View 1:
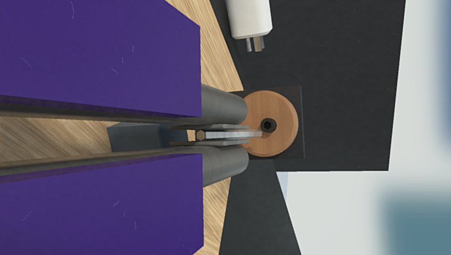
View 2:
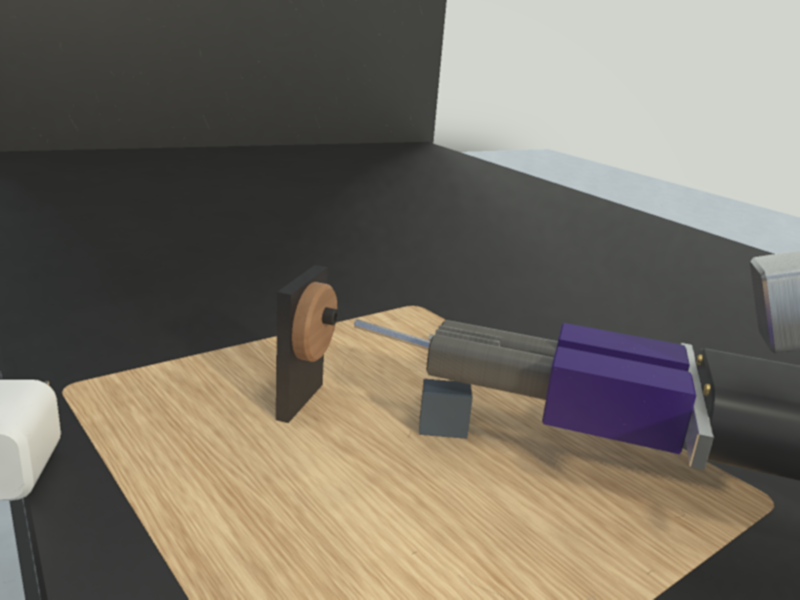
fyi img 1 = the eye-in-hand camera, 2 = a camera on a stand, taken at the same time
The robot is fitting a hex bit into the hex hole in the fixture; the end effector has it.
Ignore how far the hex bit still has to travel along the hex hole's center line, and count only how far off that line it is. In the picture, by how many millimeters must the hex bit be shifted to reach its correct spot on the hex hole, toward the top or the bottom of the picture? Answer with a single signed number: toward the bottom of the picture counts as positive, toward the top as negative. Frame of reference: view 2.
-0.9 mm

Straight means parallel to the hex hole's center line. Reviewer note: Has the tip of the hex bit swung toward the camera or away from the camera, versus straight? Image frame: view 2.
The tip has swung 3° toward the camera.

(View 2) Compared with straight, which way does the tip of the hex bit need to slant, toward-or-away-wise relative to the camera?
Away from the camera

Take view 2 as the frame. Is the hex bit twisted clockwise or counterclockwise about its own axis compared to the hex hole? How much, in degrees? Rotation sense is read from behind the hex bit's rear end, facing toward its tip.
Unclear from this view: probably between 18° clockwise and 11° counterclockwise. A closer look or another angle would help.

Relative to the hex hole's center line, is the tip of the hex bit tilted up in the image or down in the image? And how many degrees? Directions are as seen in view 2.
5° up

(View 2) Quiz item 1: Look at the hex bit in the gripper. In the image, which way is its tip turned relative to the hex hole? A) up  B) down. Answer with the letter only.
A

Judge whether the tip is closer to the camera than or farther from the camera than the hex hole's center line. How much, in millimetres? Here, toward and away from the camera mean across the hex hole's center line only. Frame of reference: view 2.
5.9 mm farther

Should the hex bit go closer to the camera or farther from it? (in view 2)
Closer

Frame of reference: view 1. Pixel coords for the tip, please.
[258, 133]

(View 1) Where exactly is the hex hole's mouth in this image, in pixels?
[267, 125]

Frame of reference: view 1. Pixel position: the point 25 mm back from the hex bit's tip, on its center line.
[241, 134]

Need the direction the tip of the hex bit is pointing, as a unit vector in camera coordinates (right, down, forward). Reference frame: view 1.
[0.43, 0.01, 0.90]

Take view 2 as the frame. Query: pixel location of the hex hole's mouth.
[335, 317]

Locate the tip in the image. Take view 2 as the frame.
[355, 323]

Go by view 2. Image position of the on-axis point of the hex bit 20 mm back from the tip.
[390, 334]

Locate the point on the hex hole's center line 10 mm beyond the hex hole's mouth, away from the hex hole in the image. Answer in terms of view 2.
[353, 321]

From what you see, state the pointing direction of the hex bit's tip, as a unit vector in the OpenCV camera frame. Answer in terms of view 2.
[-0.94, -0.27, 0.21]

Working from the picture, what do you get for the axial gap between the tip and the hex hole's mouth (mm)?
9.2

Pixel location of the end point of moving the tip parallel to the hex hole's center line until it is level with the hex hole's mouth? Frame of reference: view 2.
[338, 319]

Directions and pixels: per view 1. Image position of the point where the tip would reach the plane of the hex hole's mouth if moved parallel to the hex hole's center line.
[262, 133]
